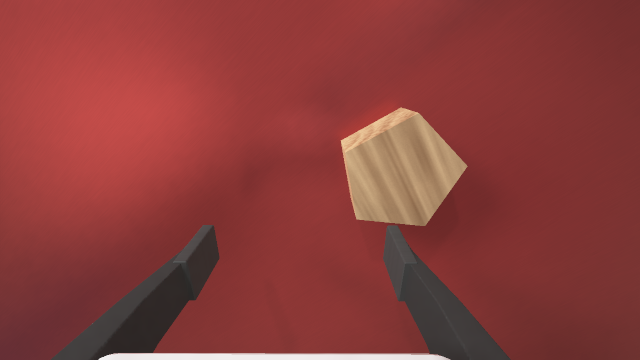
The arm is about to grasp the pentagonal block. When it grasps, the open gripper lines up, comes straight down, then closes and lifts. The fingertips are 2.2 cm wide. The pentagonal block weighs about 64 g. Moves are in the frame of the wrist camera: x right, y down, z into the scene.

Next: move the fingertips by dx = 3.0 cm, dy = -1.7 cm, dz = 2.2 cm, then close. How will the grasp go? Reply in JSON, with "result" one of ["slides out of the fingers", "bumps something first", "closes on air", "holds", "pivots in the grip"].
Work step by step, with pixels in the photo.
Open fingertips: (274, 208) and (420, 209)
Their height above the table: 1.6 cm
Way in: a finger hits the pentagonal block at (440, 203).
Answer: {"result": "bumps something first"}
